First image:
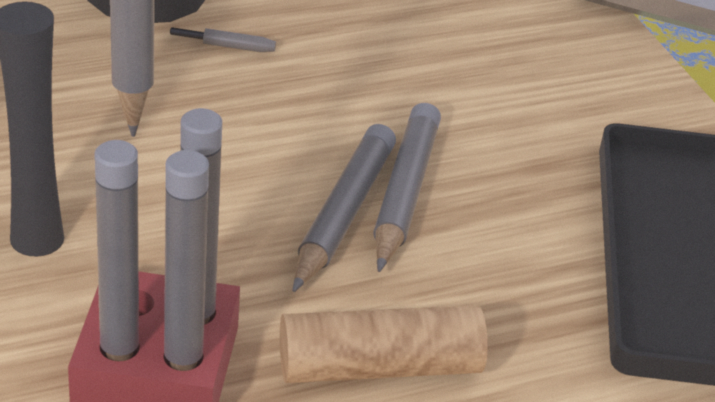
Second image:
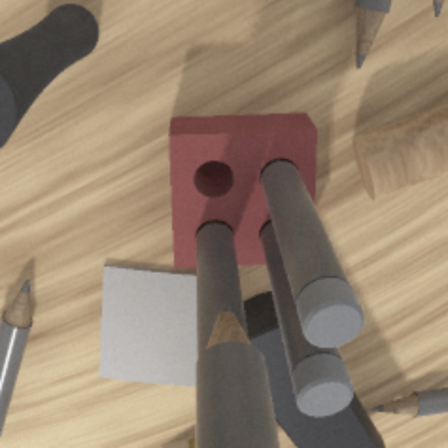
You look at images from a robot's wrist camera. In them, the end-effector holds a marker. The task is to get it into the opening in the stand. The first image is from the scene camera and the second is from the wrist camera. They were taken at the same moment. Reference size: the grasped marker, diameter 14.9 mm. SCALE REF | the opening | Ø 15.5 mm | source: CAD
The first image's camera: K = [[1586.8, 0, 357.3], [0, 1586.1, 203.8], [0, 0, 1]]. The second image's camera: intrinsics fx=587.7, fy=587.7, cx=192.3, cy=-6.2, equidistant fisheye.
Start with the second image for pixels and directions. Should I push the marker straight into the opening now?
Yes. It's lined up and straight, so slide it straight in.
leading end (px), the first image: [133, 135]
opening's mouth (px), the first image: [134, 302]
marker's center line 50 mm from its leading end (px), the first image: [132, 20]
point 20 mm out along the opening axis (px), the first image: [134, 265]
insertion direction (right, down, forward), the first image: [-0.08, 0.76, 0.64]
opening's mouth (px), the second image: [214, 179]
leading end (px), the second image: [225, 305]
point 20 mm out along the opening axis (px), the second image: [216, 201]
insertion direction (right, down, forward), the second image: [0.00, -0.08, 1.00]
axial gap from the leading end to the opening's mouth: 83.9 mm
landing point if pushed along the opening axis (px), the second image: [214, 178]
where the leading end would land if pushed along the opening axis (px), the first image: [134, 302]
